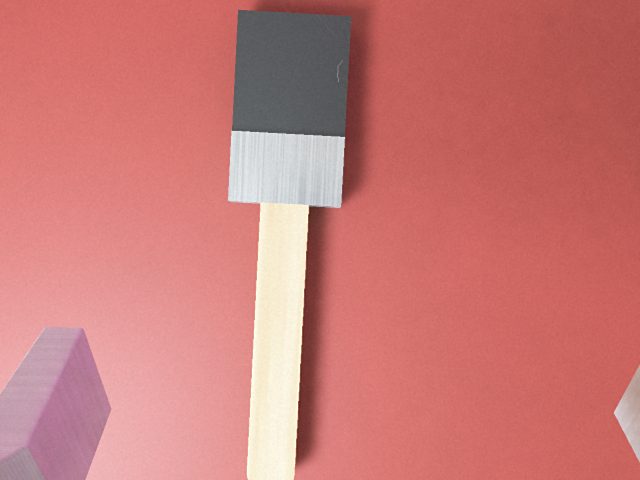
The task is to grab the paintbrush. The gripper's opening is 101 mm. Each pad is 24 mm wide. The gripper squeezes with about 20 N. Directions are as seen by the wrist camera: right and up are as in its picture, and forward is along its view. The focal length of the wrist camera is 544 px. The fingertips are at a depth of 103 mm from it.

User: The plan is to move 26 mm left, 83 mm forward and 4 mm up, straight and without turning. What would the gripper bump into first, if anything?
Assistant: Nothing

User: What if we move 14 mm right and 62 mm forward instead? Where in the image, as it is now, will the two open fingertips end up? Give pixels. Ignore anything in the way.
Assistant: [229, 322] and [563, 324]

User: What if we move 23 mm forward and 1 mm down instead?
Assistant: [139, 350] and [575, 354]
